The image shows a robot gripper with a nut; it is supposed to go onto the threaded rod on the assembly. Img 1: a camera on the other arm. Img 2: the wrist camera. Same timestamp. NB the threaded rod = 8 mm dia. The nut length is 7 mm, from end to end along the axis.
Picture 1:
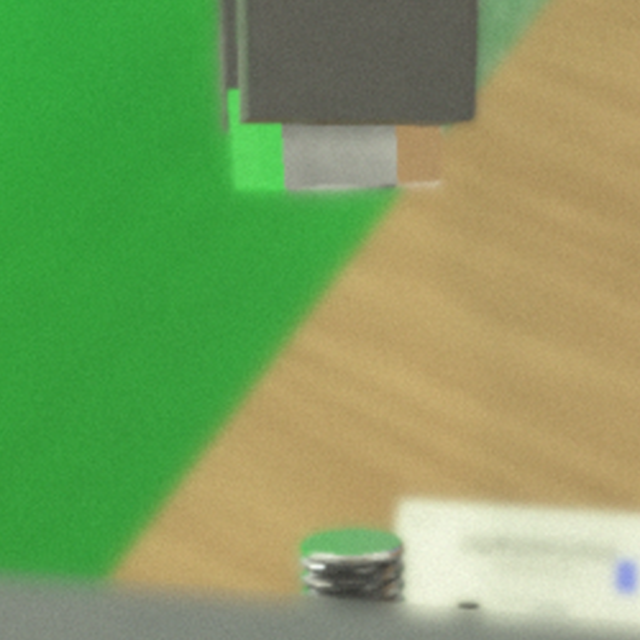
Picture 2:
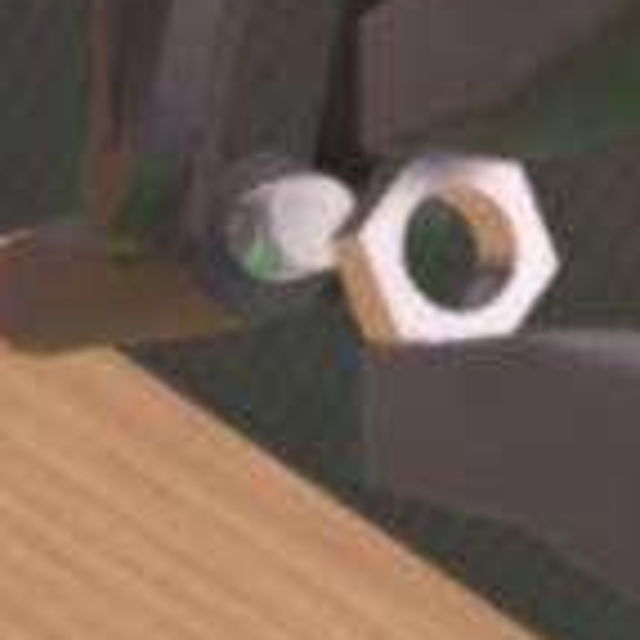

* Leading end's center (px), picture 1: (339, 189)
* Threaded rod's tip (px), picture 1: (352, 541)
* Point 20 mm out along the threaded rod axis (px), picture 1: (347, 258)
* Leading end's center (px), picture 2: (422, 256)
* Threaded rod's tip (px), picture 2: (315, 222)
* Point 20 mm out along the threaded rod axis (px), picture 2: (402, 199)
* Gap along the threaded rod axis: 25 mm
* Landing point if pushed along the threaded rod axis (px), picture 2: (313, 278)
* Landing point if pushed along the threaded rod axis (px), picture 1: (345, 524)
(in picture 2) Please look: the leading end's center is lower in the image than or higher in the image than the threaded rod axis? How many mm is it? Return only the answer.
Lower, 4 mm
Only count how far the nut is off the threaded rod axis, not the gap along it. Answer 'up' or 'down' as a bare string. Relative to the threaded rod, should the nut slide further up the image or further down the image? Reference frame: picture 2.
up
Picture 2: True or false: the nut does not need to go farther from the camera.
False
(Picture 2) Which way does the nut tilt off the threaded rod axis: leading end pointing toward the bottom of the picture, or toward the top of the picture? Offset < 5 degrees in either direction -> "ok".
ok
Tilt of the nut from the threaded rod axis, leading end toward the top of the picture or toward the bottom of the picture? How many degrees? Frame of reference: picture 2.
0 degrees
